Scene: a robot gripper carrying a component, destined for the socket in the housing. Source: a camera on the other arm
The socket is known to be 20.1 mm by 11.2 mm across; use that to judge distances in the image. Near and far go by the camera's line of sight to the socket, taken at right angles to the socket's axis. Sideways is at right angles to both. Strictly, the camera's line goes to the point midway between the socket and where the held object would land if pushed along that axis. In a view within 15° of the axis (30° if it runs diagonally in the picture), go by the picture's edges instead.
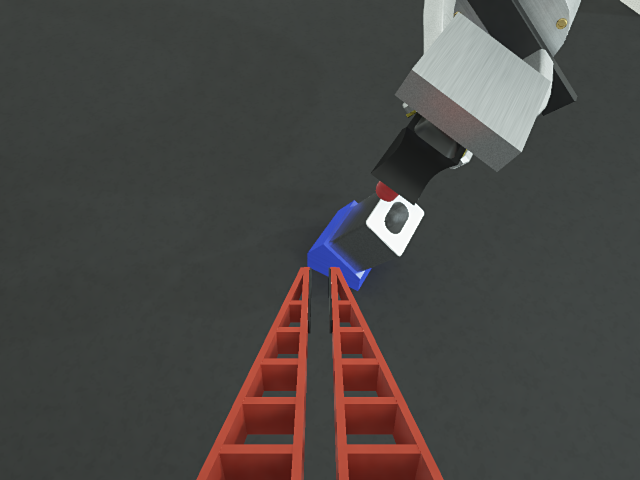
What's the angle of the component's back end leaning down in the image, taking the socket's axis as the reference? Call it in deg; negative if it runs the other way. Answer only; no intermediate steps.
-11
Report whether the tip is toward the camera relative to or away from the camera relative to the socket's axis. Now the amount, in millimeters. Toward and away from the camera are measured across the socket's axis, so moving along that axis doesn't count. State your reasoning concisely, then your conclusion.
Tip at (389, 186), socket at (396, 217)
Gap along the axis ≈ 7.9 mm
Pushed straight in, it lands at (379, 193)
Its miss has a component of 3.3 px toward the camera
Scale that way ≈ 1.45 px/mm
Offset = 3.3 / 1.45 = 2.3 mm
Answer: 2.3 mm toward
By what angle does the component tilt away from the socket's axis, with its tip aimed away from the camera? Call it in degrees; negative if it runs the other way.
5
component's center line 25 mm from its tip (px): (416, 155)
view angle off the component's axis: 44°
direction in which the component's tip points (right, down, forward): [-0.33, 0.42, 0.84]
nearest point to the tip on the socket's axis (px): (407, 211)
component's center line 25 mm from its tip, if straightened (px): (426, 163)
